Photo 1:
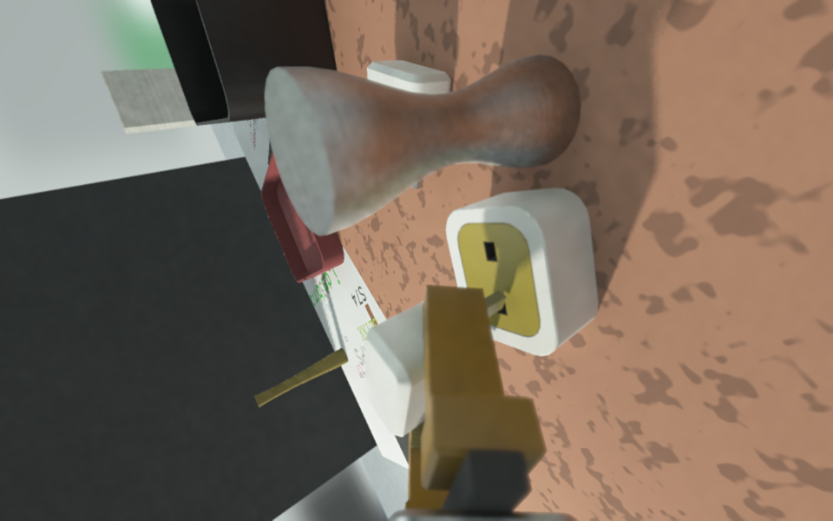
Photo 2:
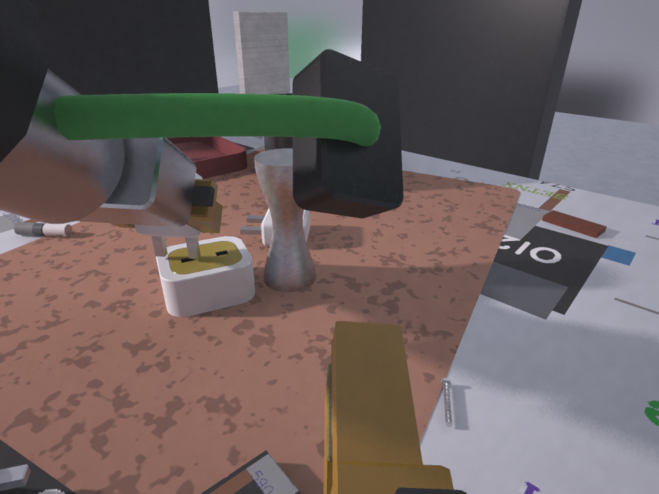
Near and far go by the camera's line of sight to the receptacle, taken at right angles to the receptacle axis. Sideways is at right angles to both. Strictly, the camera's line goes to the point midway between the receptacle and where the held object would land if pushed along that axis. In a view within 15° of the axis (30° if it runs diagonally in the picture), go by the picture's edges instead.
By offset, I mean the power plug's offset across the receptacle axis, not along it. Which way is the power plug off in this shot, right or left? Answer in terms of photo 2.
It's off to the left.
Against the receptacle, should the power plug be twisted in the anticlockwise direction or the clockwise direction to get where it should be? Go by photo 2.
anticlockwise
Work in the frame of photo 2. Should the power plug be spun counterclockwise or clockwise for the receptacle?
Counterclockwise
